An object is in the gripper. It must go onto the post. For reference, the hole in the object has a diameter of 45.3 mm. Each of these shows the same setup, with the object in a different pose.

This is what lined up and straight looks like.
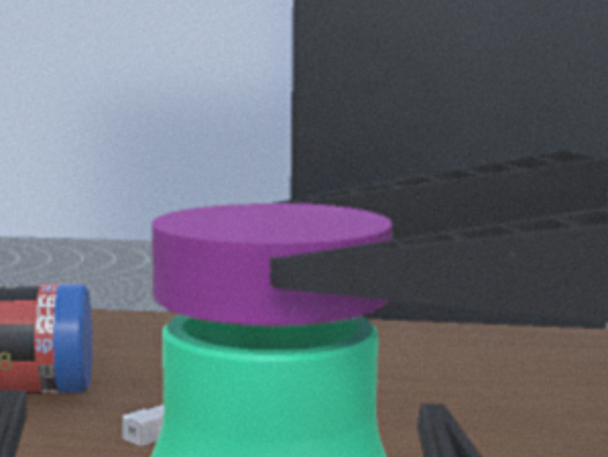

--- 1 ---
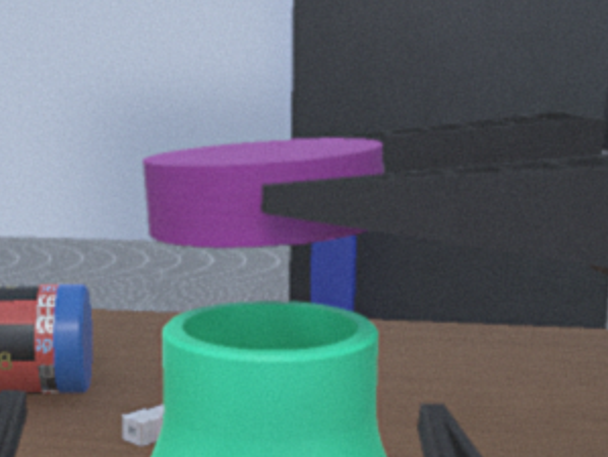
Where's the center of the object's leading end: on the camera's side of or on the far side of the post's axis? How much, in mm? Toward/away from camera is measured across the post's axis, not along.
Far side, 3.2 mm

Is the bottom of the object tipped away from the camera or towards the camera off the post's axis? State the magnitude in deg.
Towards, 1°

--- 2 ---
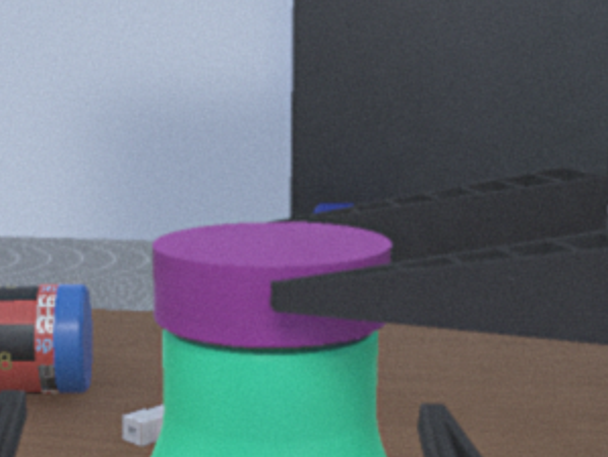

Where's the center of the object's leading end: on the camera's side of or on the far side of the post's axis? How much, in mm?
Far side, 0.2 mm

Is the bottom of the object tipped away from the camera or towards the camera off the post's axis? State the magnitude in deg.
0°

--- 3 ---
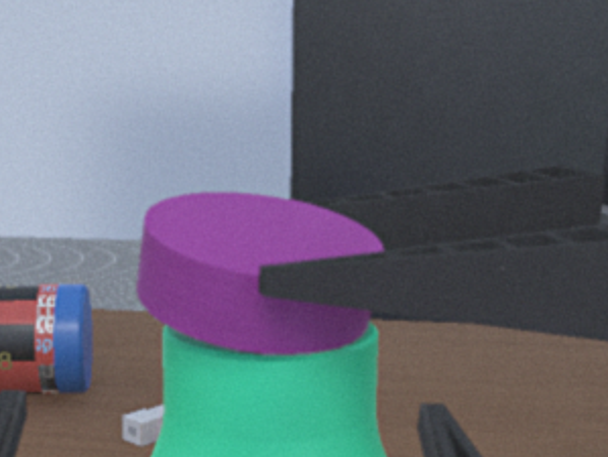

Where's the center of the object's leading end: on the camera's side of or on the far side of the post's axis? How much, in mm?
Camera's side, 0.6 mm

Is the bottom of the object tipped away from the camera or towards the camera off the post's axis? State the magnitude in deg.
Away, 9°

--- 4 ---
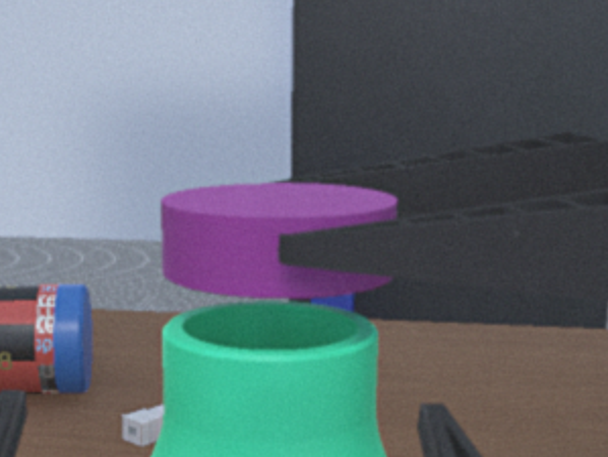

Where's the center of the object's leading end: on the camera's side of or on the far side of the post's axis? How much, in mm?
Far side, 4.4 mm

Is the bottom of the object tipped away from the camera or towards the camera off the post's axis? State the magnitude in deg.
0°

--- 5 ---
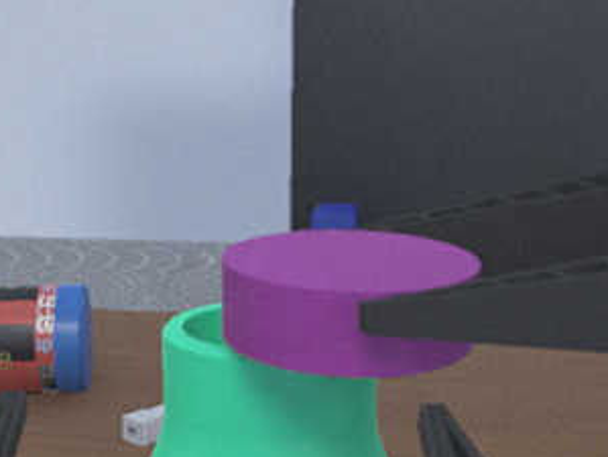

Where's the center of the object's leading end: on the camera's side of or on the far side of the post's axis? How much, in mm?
Camera's side, 13.2 mm

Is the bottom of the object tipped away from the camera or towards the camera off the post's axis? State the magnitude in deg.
Away, 2°

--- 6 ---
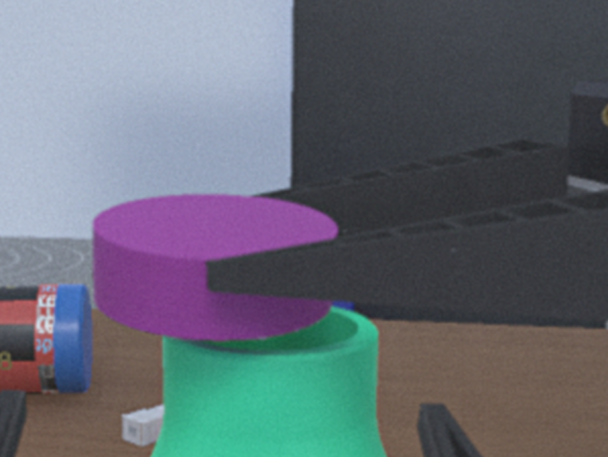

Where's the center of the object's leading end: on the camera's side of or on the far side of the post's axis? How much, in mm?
Camera's side, 4.1 mm

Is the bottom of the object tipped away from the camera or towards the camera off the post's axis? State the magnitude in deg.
Away, 6°

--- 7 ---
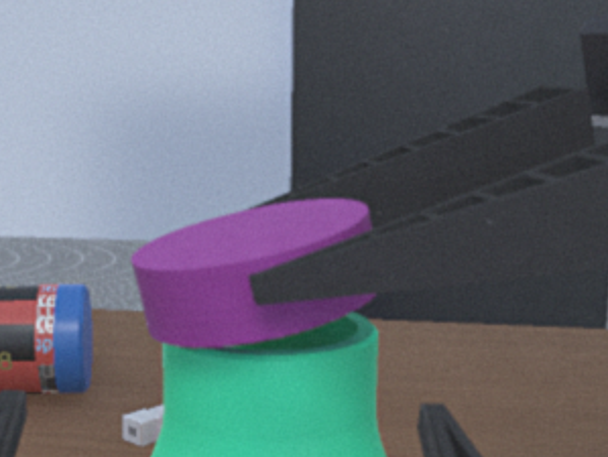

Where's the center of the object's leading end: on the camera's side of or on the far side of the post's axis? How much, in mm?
Camera's side, 2.8 mm

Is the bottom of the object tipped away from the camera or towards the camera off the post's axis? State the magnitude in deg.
Away, 2°
